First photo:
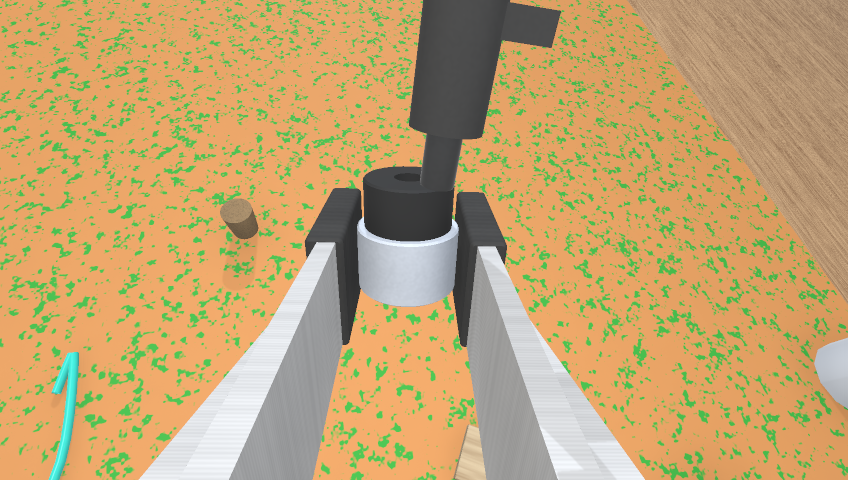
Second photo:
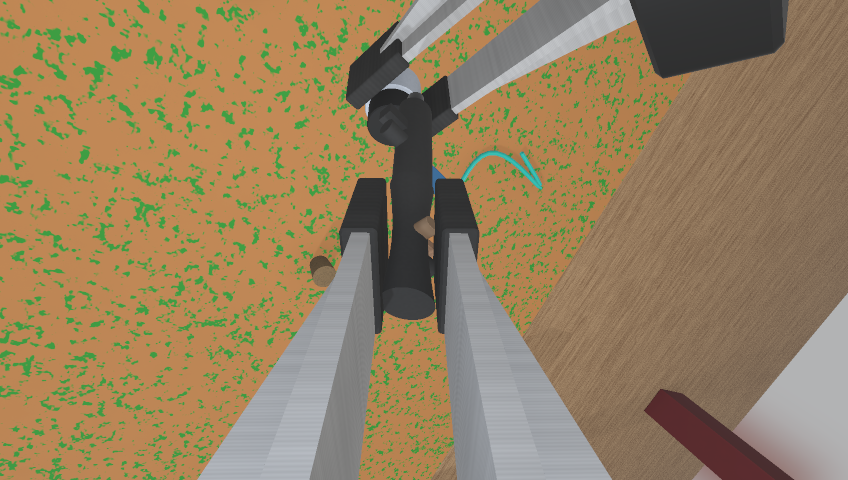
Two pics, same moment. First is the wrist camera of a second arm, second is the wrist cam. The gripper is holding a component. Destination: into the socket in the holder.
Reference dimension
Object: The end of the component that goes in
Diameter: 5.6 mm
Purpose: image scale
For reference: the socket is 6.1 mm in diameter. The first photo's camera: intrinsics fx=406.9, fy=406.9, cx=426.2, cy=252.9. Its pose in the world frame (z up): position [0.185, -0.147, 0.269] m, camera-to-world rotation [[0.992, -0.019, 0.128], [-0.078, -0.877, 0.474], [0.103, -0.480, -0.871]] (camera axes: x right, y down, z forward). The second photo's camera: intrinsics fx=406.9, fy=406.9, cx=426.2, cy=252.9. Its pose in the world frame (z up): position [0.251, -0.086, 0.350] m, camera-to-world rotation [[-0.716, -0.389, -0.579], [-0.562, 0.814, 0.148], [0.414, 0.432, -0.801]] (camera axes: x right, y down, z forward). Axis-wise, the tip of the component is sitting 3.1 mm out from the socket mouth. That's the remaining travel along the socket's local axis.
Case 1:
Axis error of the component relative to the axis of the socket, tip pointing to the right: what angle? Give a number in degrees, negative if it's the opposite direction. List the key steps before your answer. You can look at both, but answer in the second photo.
Tip at [415, 99]
50 mm back along its center line: [411, 198]
If it were straight, that would be at [415, 214]
The difference has a component of 5.0 px to the left
At about 3.88 px/mm, that's 5.0 / 3.88 = 1.3 mm
Its rear end leans asin(1.3 / 50) = 1° that way, so its tip points to the right
Final answer: 1
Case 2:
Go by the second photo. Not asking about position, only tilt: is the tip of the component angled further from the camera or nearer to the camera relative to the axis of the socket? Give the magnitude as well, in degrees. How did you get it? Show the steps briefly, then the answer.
If it were straight, the component would be seen about 35° from end-on
It's seen about 28° from end-on
Its rear end leans 35 - 28 = 7° nearer to the camera, so its tip points further from the camera
Final answer: 7 degrees further
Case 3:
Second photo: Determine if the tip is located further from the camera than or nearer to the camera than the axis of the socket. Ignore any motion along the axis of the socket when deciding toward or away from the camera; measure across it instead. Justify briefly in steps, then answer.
The second photo: tip at [415, 99], socket at [392, 127]
The first photo: tip at [436, 185], socket at [409, 177]
Let g be the gap along the axis, d the offset away from the second photo's camera, and s the offset to the right in the second photo
s ≈ 7.9 mm
In the second photo it looks -9.4 mm out along the axis: 0.62 g + 0.79 d - 0.03 s = -9.4
In the first photo it looks -1.2 mm out along the axis: 0.96 g + 0.19 d - 0.19 s = -1.2
Solving: g = 3.1 mm, d = -14.0 mm
Final answer: nearer
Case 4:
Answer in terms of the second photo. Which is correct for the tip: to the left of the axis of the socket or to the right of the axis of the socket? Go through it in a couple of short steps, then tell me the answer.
Tip at [415, 99], socket at [392, 127]
Gap along the axis ≈ 3.1 mm
Pushed straight in, it lands at [415, 93]
Its miss has a component of 22.5 px to the right
Scale that way ≈ 2.86 px/mm
Offset = 22.5 / 2.86 = 7.9 mm
Final answer: right
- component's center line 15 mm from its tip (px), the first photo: [452, 87]
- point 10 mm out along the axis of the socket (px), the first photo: [410, 125]
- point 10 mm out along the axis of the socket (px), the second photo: [391, 145]
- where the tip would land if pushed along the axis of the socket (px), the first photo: [435, 203]
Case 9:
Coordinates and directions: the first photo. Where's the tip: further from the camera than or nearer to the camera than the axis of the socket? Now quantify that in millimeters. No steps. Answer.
15.3 mm nearer
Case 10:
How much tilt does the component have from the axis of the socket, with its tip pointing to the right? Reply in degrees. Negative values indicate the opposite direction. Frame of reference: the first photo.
-6
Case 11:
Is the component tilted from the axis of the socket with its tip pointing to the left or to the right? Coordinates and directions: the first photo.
left
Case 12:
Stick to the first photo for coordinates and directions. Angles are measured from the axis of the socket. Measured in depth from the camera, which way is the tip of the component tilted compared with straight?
Away from the camera
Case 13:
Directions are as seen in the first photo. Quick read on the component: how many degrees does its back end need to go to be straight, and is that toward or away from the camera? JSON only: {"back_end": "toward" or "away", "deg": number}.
{"back_end": "away", "deg": 3}
